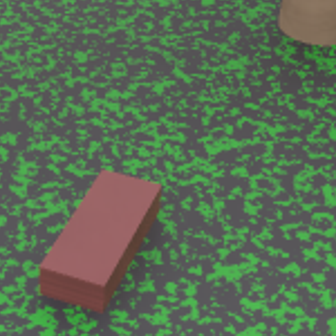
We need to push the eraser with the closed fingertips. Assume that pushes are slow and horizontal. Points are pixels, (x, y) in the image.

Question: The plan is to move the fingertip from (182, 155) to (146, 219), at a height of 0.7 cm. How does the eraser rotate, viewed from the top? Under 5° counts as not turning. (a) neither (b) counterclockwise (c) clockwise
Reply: c
